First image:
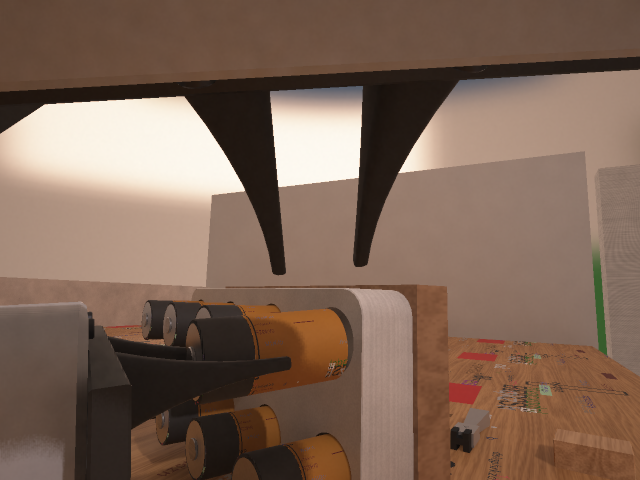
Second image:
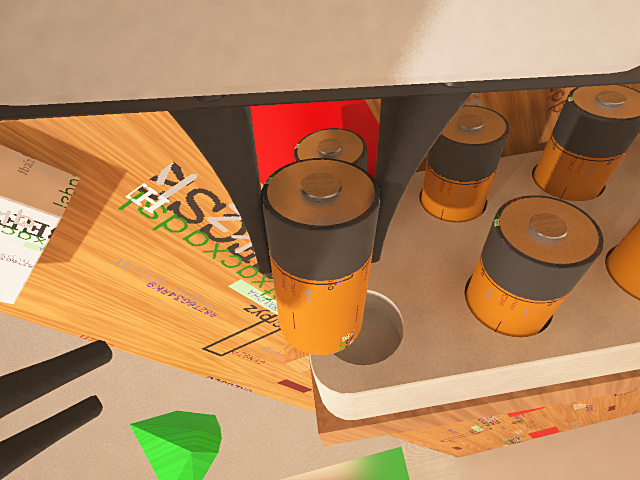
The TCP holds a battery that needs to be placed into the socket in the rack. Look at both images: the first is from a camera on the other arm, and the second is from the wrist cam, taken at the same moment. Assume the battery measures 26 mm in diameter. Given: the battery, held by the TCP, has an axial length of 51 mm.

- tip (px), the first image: (329, 343)
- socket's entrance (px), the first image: (331, 340)
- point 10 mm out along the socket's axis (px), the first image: (312, 341)
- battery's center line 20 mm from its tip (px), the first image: (280, 349)
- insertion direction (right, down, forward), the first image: [0.80, 0.11, 0.59]
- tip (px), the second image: (320, 317)
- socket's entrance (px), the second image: (361, 324)
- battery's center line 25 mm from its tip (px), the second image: (320, 265)
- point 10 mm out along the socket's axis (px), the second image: (361, 310)
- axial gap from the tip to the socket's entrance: 11.5 mm
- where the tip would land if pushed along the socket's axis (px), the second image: (324, 333)
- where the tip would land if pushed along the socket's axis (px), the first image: (352, 342)

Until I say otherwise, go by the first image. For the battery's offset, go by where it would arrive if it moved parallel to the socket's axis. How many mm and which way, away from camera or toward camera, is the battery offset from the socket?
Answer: 13.1 mm toward the camera.

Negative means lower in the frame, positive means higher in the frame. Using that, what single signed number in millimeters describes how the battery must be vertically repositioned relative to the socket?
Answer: +1.0 mm

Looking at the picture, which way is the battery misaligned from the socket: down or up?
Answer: Down

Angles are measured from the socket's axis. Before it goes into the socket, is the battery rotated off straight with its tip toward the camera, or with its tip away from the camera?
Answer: It's rotated with its tip toward the camera.

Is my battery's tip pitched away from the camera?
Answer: No.

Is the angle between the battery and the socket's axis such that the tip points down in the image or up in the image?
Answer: up

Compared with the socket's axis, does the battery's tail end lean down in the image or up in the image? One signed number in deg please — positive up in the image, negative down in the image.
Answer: -3.3

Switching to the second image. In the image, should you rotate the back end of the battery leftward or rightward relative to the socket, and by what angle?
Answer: Leftward, 6.4°

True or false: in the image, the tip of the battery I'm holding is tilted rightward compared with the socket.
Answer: False
